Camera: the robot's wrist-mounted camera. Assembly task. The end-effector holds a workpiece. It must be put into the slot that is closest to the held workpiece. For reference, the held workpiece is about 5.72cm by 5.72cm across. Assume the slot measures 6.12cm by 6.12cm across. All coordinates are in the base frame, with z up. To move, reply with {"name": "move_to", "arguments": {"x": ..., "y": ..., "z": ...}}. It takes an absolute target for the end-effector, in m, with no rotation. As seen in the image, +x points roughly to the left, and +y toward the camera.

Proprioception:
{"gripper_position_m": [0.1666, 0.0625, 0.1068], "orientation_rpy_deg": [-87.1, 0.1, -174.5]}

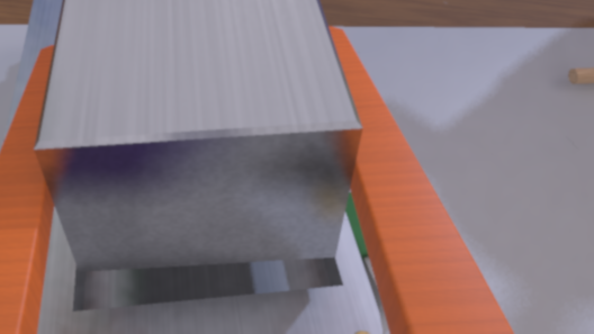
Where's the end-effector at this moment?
[0.1666, 0.0625, 0.1068]
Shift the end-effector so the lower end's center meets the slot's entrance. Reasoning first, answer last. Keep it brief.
Now at [0.1666, 0.0625, 0.1068]
Move by [0.0012, 0.0022, -0.0074]
x: 0.1666 + 0.0012 = 0.1678
y: 0.0625 + 0.0022 = 0.0647
z: 0.1068 - 0.0074 = 0.0994
=> {"name": "move_to", "arguments": {"x": 0.1678, "y": 0.0647, "z": 0.0994}}
